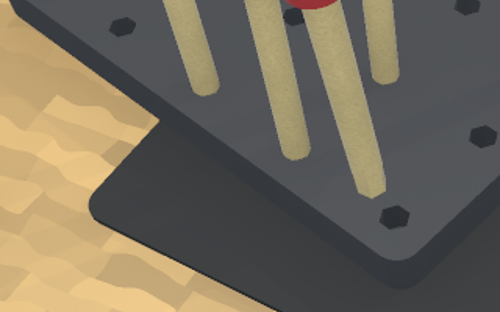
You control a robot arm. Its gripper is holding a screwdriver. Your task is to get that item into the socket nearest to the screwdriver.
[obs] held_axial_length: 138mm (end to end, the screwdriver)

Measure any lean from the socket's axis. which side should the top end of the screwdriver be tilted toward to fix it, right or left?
right
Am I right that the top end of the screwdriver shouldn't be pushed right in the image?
No
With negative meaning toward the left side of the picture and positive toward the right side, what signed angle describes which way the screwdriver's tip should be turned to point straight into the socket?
-4°
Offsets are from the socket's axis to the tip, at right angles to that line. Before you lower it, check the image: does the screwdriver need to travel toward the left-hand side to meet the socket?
No
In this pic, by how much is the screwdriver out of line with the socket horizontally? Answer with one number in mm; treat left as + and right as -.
+5 mm
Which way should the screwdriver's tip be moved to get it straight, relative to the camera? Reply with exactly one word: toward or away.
toward
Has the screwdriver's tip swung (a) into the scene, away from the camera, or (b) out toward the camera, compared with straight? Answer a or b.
a
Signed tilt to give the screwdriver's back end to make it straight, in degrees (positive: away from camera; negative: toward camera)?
+4°
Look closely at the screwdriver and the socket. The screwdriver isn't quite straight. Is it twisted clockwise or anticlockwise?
anticlockwise
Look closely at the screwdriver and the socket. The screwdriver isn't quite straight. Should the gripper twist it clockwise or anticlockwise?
clockwise
